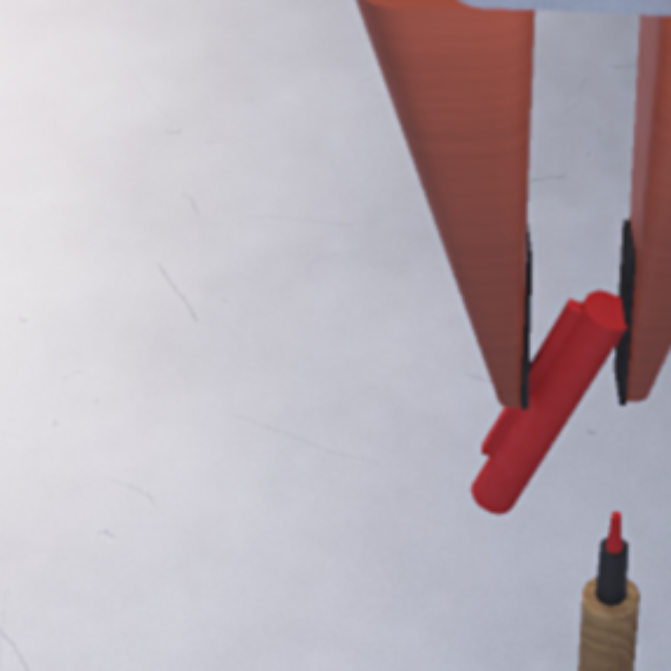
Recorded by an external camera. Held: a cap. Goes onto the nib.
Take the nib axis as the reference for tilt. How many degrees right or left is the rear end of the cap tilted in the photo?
21° right.
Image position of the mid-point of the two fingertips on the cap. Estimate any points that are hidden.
(571,389)
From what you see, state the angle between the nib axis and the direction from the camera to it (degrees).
43°
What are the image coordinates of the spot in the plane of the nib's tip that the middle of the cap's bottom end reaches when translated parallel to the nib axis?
(492,513)
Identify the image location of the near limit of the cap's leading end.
(490,514)
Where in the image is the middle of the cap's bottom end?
(492,496)
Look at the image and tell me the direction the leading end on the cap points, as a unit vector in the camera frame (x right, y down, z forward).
[-0.38, 0.65, 0.65]
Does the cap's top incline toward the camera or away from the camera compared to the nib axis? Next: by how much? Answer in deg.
Toward, 3°
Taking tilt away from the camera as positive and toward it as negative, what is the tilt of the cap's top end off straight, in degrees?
-3°
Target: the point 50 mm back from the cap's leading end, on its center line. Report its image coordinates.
(598,325)
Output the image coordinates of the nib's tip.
(616,514)
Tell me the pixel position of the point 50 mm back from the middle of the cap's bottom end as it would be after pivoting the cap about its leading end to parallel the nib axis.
(495,298)
